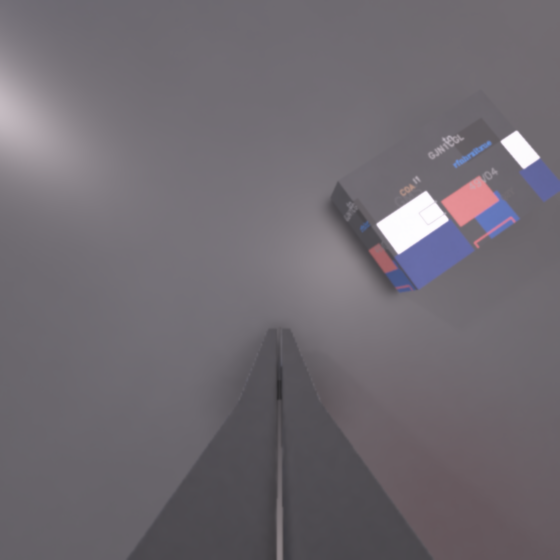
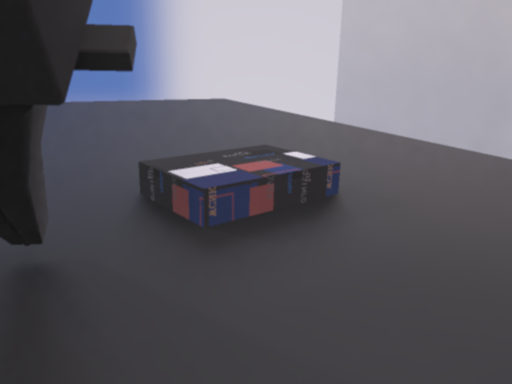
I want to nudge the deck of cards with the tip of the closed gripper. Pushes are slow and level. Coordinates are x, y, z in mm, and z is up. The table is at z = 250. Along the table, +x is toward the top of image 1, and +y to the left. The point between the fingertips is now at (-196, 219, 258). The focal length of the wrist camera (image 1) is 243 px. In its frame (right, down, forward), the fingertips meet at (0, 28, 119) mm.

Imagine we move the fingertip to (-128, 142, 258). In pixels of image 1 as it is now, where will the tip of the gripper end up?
(426, 203)

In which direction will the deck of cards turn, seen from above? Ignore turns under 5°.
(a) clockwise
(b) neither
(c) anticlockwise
b
